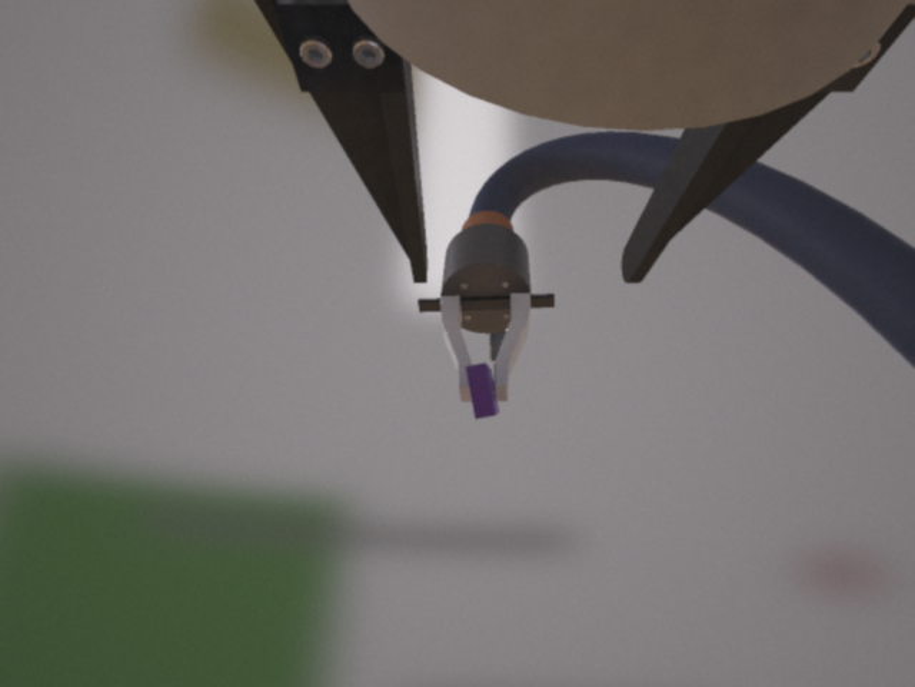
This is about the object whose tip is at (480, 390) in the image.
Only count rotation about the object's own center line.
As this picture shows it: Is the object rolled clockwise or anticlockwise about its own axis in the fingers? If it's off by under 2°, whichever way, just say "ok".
Anticlockwise
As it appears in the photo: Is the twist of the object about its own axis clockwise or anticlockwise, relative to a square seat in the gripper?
Anticlockwise
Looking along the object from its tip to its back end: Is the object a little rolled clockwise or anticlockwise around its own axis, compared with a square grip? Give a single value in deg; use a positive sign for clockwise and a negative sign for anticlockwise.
-9
